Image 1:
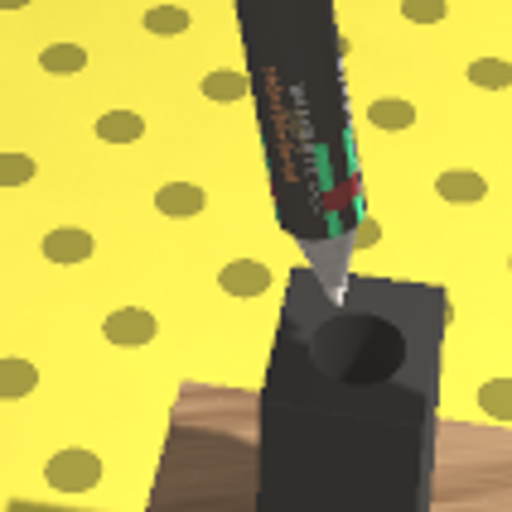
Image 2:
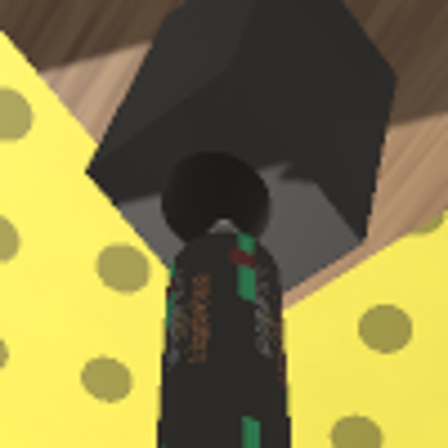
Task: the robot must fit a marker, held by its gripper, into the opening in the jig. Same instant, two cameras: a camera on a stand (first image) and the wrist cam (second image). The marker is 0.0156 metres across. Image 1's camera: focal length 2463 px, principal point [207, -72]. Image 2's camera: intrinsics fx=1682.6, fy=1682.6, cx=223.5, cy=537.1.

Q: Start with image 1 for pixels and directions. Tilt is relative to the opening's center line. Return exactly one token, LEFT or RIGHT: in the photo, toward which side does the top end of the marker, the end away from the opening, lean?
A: LEFT

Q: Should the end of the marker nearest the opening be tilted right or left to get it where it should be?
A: left

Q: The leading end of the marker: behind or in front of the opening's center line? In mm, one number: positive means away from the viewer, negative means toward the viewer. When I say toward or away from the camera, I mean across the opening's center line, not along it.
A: 0.5

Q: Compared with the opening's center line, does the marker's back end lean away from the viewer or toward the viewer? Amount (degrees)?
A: Away, 4 deg

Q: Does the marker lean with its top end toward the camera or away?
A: away

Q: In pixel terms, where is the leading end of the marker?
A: [337, 302]

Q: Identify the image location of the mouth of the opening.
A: [357, 348]

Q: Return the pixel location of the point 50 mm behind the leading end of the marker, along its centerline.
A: [297, 78]

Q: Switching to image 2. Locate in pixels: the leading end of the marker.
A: [224, 223]

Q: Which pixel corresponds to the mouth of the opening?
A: [215, 204]

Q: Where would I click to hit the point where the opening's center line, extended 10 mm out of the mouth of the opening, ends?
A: [204, 233]

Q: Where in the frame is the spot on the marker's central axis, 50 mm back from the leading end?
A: [224, 382]

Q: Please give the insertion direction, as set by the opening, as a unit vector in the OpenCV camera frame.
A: [0.16, -0.60, 0.79]

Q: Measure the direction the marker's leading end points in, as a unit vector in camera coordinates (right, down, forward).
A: [0.00, -0.55, 0.84]

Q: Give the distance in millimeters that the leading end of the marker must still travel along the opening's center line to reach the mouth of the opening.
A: 11.0 mm

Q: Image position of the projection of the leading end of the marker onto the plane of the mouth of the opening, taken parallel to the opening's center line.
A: [235, 191]

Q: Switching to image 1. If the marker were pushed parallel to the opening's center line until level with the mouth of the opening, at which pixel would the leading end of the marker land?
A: [336, 344]
